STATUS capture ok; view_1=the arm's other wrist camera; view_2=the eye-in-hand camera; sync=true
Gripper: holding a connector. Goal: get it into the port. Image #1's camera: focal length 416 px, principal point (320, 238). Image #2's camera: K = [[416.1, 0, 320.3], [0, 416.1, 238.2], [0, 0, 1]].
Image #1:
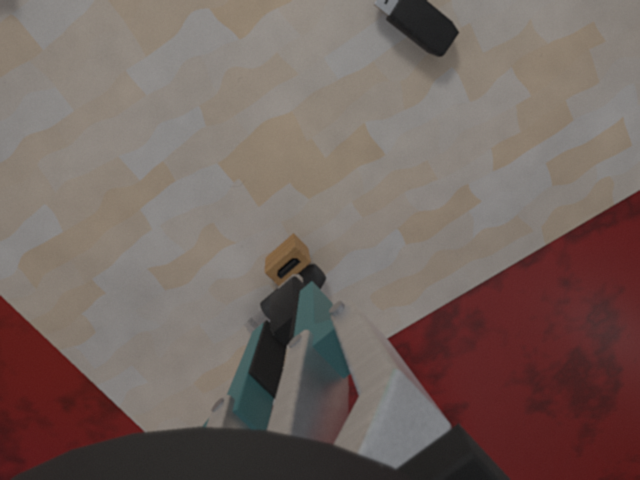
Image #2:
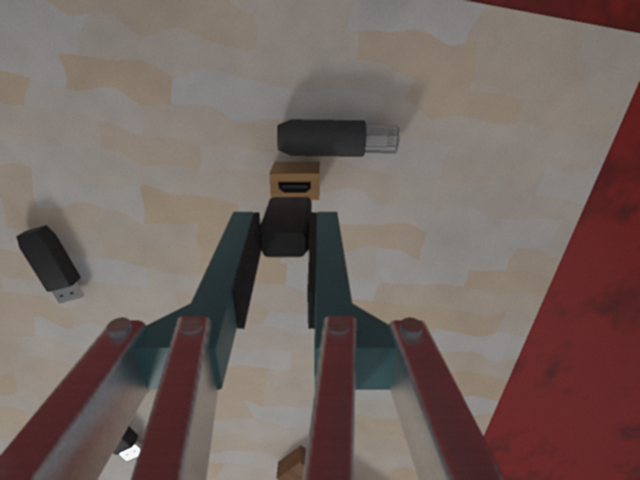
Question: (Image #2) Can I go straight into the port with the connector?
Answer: Yes. It's lined up and straight, so push it straight in.
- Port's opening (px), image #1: (287, 267)
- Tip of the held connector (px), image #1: (288, 283)
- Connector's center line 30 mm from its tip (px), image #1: (290, 314)
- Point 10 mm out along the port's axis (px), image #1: (288, 275)
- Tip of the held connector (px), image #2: (292, 201)
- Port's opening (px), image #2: (294, 187)
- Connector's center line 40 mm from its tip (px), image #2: (284, 242)
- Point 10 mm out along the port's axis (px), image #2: (293, 194)
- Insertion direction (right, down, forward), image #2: [0.00, -0.40, 0.92]
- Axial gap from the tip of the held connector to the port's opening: 19.9 mm
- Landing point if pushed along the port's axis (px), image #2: (294, 187)
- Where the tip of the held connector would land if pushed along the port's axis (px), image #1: (287, 267)
